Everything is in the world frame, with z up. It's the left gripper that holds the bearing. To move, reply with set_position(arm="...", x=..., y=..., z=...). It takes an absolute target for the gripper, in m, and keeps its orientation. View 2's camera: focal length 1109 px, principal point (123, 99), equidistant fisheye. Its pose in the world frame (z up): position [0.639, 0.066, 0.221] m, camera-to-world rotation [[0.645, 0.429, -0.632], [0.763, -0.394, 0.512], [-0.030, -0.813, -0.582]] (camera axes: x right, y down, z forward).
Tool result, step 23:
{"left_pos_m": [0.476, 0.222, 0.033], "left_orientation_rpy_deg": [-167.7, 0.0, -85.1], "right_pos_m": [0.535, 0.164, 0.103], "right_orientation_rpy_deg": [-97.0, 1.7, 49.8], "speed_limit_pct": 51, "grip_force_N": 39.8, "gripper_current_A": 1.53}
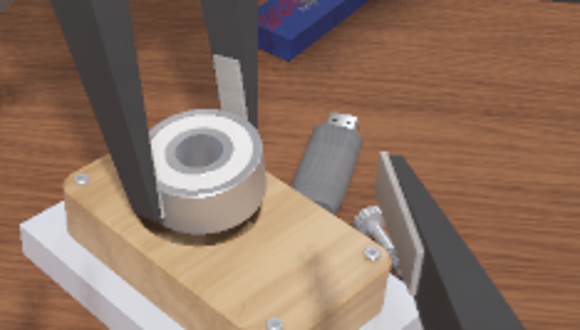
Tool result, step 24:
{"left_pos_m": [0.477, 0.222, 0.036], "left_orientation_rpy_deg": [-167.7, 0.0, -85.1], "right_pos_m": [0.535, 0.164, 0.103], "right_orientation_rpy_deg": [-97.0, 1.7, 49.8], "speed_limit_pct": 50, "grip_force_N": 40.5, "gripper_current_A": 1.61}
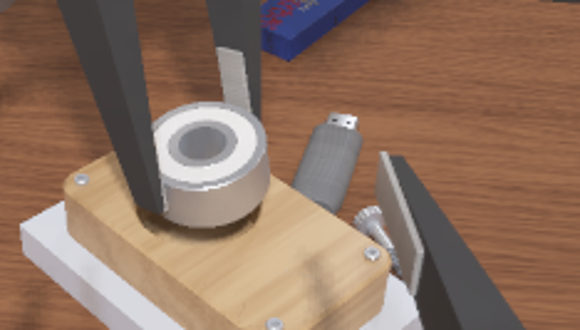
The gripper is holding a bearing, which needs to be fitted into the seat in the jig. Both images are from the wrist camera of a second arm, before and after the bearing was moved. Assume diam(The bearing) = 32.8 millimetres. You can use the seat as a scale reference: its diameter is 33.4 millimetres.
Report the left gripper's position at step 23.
[0.476, 0.222, 0.033]

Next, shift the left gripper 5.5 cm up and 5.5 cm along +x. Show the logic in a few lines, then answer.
Now at [0.477, 0.222, 0.036]
Move by [0.055, 0.000, 0.055]
x: 0.477 + 0.055 = 0.532
y: 0.222 + 0.000 = 0.222
z: 0.036 + 0.055 = 0.091
Answer: set_position(arm="left", x=0.532, y=0.222, z=0.091)
